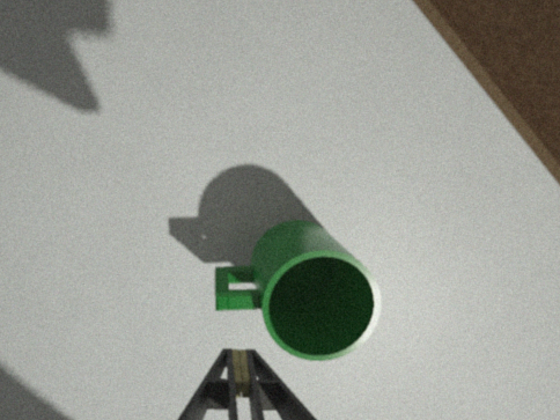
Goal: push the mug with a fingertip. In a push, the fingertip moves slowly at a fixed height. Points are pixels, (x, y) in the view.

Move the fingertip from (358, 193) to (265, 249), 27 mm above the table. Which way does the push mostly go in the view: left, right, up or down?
left

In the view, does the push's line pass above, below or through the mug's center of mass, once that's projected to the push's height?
Above it

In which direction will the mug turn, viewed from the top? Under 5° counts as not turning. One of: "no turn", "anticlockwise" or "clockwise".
anticlockwise
